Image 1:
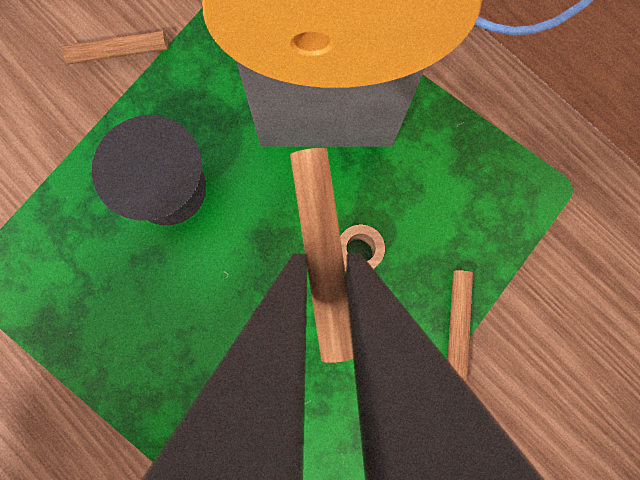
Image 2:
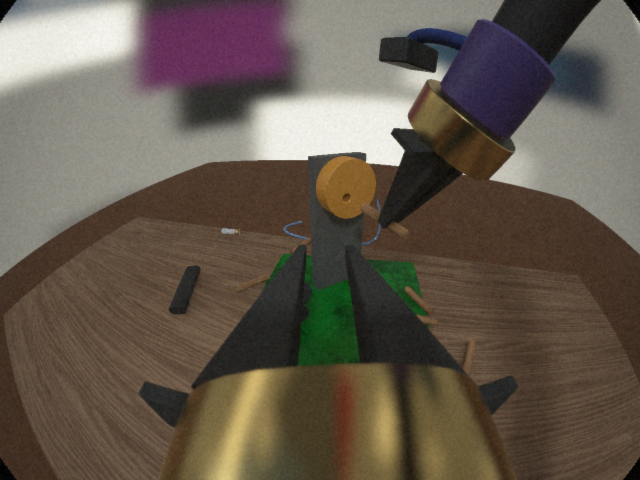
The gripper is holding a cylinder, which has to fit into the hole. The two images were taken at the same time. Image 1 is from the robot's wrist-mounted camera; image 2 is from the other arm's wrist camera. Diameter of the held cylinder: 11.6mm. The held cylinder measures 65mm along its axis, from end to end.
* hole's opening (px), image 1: [311, 44]
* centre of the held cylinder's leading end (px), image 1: [308, 152]
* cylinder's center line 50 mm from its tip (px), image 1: [332, 310]
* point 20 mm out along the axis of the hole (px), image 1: [311, 101]
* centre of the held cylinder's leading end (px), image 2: [363, 207]
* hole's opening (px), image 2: [346, 198]
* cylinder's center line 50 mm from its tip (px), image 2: [395, 228]
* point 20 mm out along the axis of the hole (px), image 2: [356, 202]
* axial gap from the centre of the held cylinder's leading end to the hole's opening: 36.8 mm
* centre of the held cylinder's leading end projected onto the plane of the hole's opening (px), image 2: [346, 198]
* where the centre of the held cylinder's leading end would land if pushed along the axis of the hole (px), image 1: [308, 44]
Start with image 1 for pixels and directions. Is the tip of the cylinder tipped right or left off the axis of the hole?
left
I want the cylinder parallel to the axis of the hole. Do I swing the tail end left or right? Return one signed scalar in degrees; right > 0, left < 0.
-9
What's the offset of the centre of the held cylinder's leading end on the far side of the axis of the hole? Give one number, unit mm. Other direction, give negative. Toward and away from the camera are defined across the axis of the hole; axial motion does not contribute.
0.0
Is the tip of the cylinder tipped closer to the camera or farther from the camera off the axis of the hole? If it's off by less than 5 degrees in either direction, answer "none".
closer
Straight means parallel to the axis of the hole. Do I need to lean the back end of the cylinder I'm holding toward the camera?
Yes.
